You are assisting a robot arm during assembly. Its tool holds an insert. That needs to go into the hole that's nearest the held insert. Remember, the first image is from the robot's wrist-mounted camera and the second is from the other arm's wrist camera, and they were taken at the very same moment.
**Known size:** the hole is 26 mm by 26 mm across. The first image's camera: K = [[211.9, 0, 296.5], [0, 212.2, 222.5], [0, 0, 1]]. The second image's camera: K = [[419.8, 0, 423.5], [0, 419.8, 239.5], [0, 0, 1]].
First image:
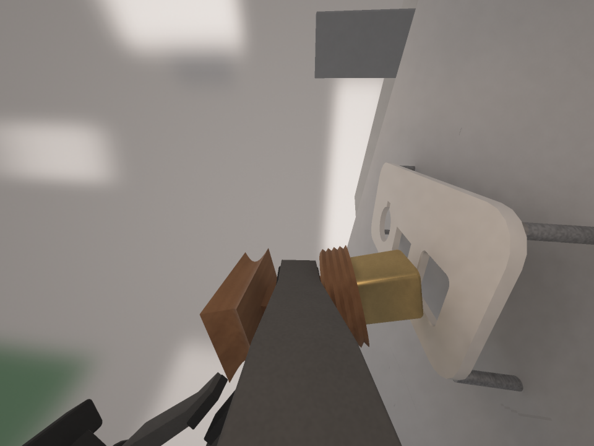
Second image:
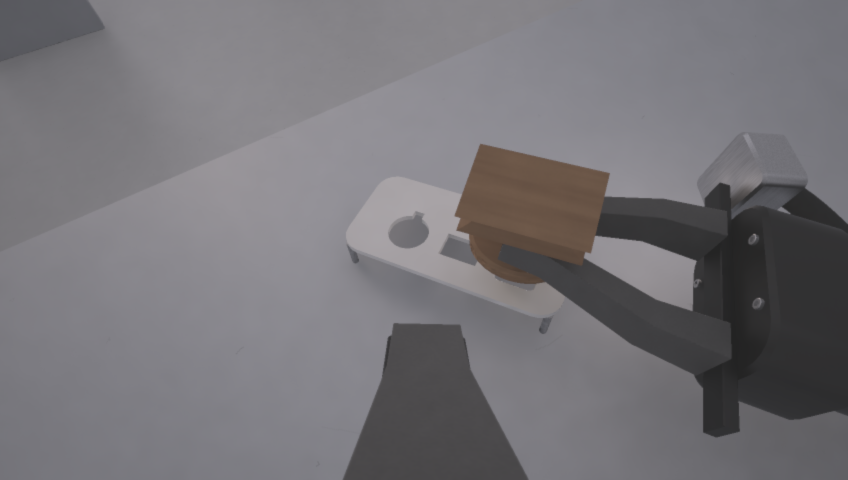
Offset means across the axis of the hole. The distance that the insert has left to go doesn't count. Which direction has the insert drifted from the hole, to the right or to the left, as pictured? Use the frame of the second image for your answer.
It has drifted to the left.

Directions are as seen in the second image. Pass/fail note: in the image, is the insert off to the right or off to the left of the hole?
Off to the left

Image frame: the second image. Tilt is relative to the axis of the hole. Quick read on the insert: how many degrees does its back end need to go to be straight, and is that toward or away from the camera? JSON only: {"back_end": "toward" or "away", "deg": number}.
{"back_end": "away", "deg": 15}

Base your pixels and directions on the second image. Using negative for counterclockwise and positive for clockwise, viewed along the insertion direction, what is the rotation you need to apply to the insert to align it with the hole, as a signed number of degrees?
+4°
